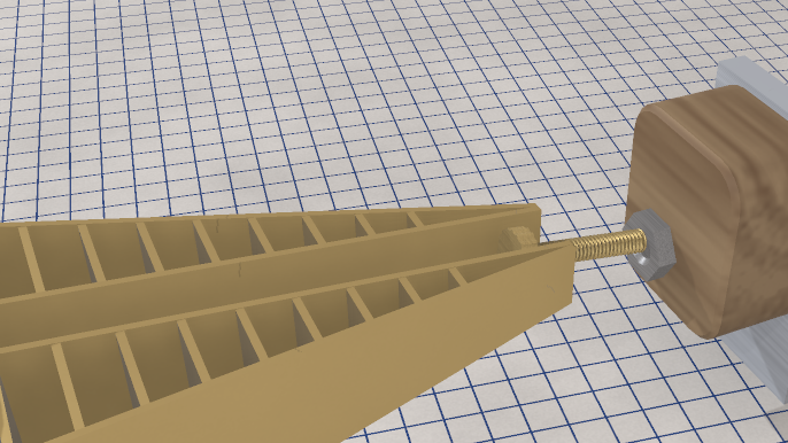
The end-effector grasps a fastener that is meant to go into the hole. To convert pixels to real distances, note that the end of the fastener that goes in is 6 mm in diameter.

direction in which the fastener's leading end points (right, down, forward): [0.90, -0.13, 0.42]
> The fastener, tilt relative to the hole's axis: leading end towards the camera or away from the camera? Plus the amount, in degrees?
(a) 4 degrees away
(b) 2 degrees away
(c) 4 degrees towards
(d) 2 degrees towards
a
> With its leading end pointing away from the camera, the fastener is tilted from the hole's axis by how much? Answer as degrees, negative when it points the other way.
4
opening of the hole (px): (640, 247)
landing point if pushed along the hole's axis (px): (645, 239)
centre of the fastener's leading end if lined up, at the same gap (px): (635, 249)
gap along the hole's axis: 1 mm
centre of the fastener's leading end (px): (640, 240)
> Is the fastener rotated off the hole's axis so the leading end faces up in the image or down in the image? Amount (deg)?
down, 7 degrees
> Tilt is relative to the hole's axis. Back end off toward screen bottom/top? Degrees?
Toward screen top, 7°
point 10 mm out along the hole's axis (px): (605, 257)
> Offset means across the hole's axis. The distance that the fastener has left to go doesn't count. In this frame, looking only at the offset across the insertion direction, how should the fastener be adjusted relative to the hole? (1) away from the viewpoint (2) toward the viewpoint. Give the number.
1
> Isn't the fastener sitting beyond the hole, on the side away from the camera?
No
